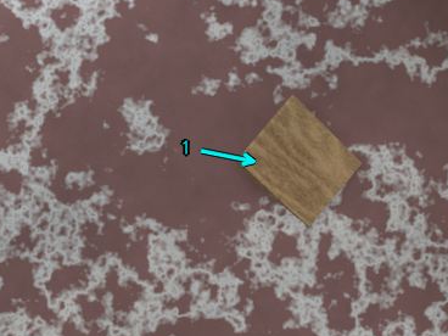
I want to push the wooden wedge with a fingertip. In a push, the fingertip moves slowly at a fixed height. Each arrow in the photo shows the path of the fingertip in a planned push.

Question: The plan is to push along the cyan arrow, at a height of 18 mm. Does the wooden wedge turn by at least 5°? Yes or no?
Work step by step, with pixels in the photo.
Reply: The push goes from (202, 151) to (253, 161).
In the photo, it goes mostly right.
The center of mass is at (290, 154).
The push's line passes below the center of mass.
Pushing right, below the center of mass, turns it counterclockwise.
Answer: Yes
